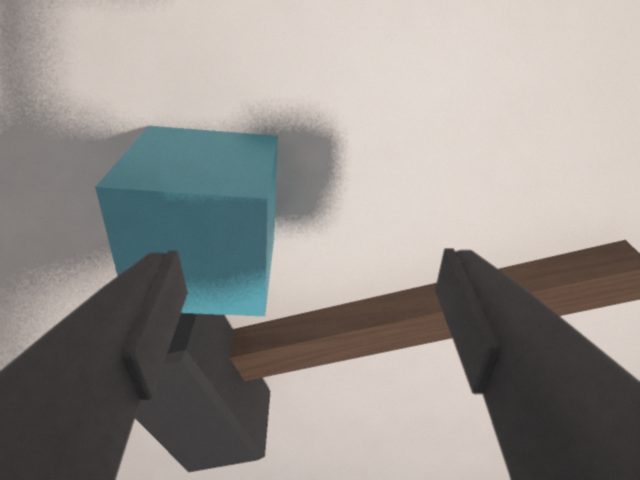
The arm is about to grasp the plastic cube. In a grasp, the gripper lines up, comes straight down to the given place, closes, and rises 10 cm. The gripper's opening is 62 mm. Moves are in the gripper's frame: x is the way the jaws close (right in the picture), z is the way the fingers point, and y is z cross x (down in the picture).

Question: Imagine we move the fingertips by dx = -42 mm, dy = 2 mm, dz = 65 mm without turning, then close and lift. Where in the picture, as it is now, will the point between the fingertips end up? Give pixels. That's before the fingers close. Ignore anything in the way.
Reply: (196, 163)

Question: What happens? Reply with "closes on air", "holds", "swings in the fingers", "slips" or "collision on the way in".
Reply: holds

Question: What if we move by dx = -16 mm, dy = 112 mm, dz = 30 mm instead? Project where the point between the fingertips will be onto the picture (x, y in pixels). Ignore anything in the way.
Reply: (277, 416)

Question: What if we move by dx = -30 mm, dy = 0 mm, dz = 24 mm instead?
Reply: (207, 217)

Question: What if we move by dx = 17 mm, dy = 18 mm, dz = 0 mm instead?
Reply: (376, 321)

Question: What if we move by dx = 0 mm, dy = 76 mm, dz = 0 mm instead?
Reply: (313, 438)
